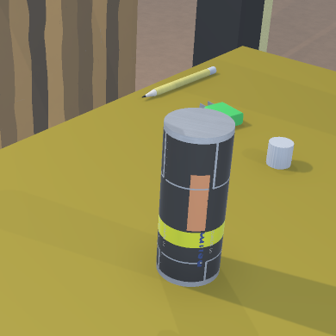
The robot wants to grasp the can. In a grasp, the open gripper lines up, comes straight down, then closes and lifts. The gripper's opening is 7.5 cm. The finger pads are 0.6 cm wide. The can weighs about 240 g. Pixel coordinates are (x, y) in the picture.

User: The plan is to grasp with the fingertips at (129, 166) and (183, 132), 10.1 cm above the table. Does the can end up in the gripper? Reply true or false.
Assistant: false
